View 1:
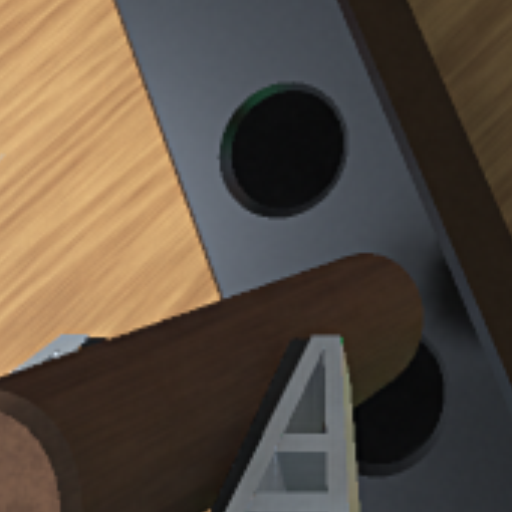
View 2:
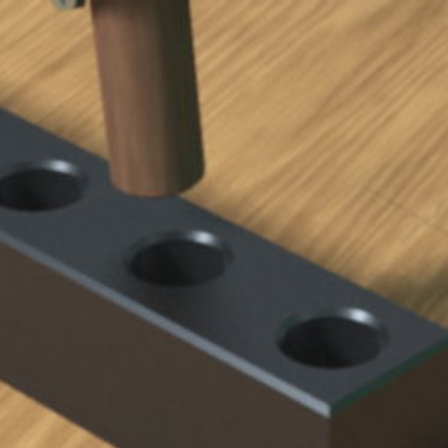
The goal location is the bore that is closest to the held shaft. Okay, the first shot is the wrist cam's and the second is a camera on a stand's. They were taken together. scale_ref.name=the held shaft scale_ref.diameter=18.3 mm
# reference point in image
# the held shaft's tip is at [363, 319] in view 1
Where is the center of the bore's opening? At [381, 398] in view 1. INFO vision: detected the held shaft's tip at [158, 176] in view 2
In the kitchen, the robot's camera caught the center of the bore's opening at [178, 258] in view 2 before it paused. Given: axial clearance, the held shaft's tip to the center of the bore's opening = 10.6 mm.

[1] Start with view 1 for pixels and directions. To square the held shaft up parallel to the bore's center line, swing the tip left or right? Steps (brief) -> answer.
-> Tip at [363, 319]
50 mm back along its center line: [125, 443]
If it were straight, that would be at [151, 445]
The difference has a component of 27.5 px left
At about 10.74 px/mm, that's 27.5 / 10.74 = 2.6 mm
Its rear end leans asin(2.6 / 50) = 3° that way, so its tip points right
=> Left
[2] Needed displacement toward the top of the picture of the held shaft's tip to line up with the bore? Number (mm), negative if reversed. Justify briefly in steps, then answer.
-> Tip at [363, 319], bore at [381, 398]
Gap along the axis ≈ 10.6 mm
Pushed straight in, it lands at [390, 304]
Its miss has a component of 94.7 px toward the top of the picture
Scale that way ≈ 7.17 px/mm
Offset = 94.7 / 7.17 = 13.2 mm
=> -13.2
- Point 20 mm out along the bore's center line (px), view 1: [324, 446]
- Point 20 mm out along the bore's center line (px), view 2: [173, 165]
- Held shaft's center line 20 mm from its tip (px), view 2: [148, 83]
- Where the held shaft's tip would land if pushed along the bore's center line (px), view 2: [161, 224]
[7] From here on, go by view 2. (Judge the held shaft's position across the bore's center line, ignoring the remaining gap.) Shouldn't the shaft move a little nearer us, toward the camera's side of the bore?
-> Yes
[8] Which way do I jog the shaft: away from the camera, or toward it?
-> toward
